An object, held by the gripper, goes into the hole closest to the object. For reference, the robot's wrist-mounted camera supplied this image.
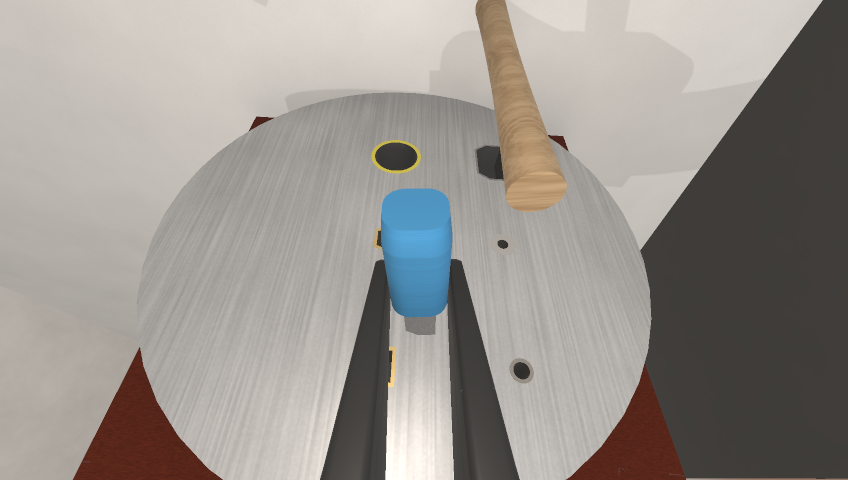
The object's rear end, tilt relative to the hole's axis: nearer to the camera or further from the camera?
further
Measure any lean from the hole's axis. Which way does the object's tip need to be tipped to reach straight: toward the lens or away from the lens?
Away from the lens, by 5°.
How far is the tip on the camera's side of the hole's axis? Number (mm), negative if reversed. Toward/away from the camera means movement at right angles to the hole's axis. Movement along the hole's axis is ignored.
-8.0
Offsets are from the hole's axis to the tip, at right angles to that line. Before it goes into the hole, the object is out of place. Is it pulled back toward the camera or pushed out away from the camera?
Pushed out
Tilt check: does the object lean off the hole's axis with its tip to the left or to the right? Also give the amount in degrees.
right, 4 deg
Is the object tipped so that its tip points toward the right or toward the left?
Its tip points toward the right.
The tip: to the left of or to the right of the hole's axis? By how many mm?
right, 11.1 mm
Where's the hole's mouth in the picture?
(377, 365)
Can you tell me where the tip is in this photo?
(420, 320)
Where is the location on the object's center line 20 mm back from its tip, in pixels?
(418, 276)
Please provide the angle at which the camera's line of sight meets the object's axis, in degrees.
26 deg
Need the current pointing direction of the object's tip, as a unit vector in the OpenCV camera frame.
[0.01, 0.64, 0.77]
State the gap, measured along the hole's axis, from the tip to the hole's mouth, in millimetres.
11.6 mm
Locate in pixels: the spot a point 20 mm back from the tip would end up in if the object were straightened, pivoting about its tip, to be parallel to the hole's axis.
(425, 283)
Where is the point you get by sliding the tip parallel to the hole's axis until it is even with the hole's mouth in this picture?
(417, 336)
